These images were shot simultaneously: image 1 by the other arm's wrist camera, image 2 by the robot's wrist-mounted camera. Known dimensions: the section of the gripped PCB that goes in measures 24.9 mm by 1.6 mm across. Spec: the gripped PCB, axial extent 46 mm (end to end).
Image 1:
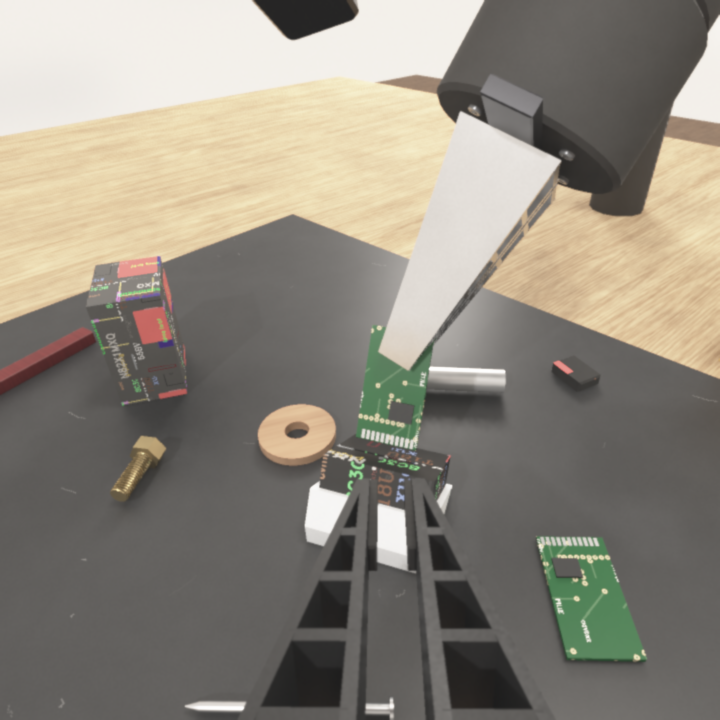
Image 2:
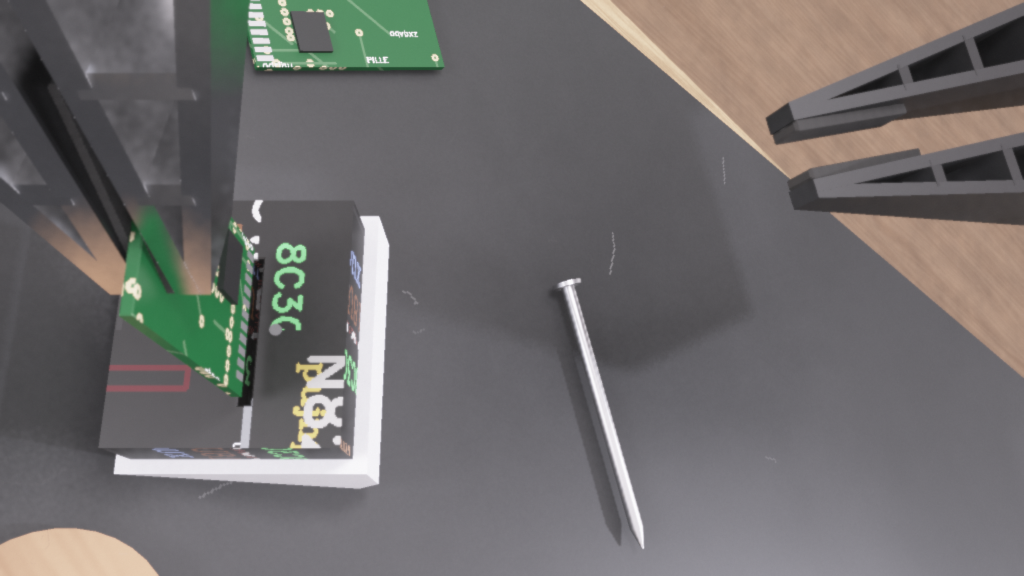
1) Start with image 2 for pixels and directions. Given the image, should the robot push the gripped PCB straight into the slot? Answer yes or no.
Yes. It's lined up and straight, so slide it straight in.
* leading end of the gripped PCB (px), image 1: (385, 443)
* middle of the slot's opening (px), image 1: (383, 456)
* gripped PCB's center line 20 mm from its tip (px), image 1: (393, 394)
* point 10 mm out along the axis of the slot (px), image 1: (387, 431)
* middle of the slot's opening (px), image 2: (250, 330)
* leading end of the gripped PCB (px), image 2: (243, 321)
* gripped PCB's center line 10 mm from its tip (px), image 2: (226, 303)
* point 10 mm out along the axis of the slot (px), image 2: (234, 312)
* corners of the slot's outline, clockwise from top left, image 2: (250, 258), (263, 258), (250, 405), (237, 405)
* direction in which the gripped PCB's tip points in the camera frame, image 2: [-0.01, 0.31, 0.95]
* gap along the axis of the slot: 5.2 mm
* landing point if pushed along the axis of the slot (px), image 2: (251, 330)
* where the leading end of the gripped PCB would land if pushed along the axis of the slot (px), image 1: (383, 456)
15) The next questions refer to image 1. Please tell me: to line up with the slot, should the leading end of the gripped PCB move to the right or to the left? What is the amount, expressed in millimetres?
0.1 mm right
